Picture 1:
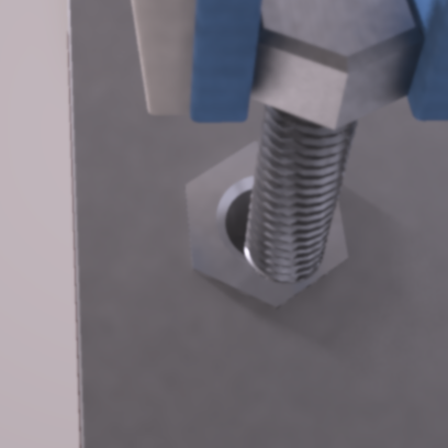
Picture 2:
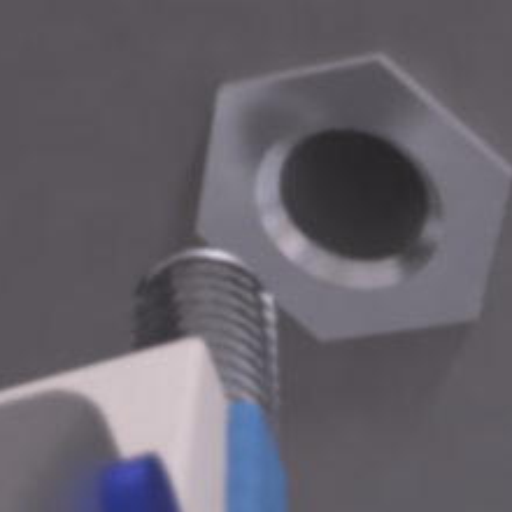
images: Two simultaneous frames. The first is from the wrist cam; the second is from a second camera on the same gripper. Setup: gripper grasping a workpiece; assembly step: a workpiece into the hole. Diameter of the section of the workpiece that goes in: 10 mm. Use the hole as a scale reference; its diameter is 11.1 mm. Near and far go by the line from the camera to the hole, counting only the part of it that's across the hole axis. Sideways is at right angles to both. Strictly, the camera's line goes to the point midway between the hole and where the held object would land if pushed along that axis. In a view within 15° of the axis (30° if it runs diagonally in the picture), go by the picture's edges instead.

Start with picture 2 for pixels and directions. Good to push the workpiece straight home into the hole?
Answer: No. Tilt the workpiece's rear end 14.0° left and 10.7° away from the camera, pivoting on its leading end. Move the workpiece 5.9 mm right and 5.5 mm toward the camera. Then push it straight in.
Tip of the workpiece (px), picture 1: [283, 252]
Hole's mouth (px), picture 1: [265, 220]
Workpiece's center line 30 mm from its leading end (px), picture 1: [317, 78]
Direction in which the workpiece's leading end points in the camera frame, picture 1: [-0.01, 0.69, 0.72]
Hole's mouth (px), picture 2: [348, 206]
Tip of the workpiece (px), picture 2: [203, 308]
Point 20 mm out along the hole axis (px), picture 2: [267, 385]
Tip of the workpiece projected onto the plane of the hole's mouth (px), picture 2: [247, 224]
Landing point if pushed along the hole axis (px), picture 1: [273, 276]
